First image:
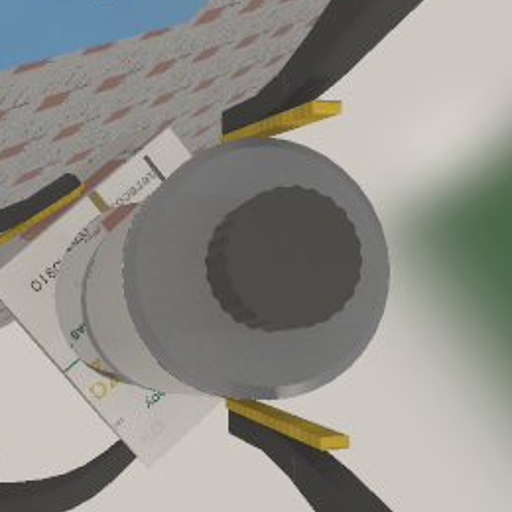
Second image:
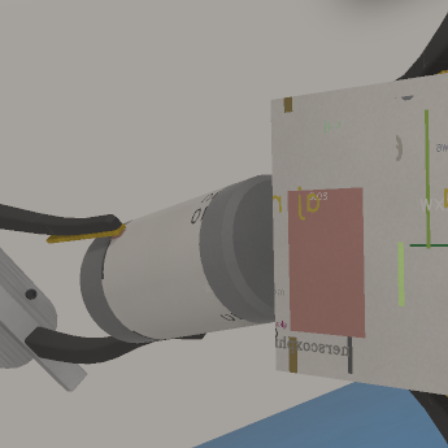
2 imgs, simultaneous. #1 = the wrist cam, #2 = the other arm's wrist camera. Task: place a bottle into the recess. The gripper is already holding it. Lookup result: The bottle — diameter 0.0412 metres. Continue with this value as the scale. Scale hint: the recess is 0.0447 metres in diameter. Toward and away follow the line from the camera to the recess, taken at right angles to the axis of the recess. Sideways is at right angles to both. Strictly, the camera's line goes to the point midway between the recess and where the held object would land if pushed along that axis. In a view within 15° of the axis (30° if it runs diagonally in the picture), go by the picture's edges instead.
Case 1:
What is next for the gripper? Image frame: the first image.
Swing the bottle's rear end 8 deg down in the image and 8 deg away from the camera, pivoting on its leading end. Then guide it straight in.
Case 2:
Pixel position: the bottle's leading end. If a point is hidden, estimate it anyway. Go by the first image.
(171, 300)
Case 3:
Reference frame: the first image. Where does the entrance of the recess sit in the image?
(146, 294)
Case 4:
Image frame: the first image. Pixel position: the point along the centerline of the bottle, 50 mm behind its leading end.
(228, 280)
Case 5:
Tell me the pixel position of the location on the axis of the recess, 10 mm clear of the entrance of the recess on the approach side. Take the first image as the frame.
(156, 298)
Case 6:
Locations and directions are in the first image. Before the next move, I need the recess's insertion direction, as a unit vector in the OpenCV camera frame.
[-0.29, -0.07, 0.95]
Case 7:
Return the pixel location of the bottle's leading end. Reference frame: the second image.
(285, 244)
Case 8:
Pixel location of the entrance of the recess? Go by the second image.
(344, 244)
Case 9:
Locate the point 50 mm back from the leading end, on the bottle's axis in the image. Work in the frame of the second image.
(177, 272)
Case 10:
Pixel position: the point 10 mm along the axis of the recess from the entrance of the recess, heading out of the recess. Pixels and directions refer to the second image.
(314, 244)
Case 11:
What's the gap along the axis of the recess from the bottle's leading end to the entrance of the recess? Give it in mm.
21 mm
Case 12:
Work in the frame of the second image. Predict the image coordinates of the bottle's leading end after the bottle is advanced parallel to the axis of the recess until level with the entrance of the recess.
(346, 245)
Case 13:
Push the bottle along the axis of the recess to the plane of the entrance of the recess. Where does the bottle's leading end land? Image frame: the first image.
(148, 291)
